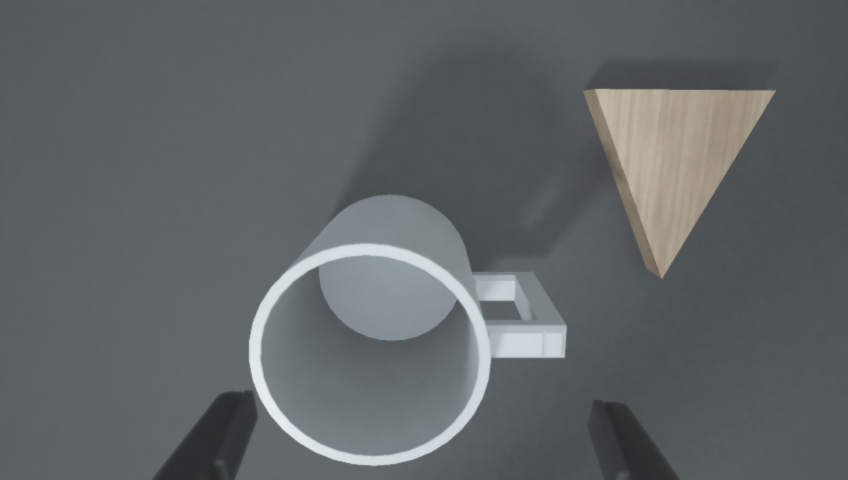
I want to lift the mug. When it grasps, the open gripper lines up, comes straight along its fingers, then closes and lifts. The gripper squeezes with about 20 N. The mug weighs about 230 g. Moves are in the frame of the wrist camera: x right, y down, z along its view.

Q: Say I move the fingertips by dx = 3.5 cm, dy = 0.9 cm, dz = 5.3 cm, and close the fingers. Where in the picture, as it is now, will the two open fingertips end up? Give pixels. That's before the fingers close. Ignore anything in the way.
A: (425, 378) and (648, 384)

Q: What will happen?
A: The fingers miss it, and close on air.

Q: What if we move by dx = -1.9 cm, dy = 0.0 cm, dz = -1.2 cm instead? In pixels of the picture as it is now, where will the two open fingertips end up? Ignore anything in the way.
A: (132, 424) and (508, 434)

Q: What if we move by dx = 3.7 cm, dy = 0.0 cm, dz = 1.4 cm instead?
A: (433, 383) and (728, 392)

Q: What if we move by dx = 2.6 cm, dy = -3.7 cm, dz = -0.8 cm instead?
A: (377, 223) and (736, 232)

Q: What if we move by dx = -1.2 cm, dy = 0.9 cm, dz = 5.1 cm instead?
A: (269, 380) and (496, 387)

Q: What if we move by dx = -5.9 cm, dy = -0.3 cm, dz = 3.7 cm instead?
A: (86, 352) and (333, 358)

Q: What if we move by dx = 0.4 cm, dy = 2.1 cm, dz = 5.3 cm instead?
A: (323, 418) and (547, 424)

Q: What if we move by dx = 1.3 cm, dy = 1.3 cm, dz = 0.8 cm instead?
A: (325, 450) and (634, 458)
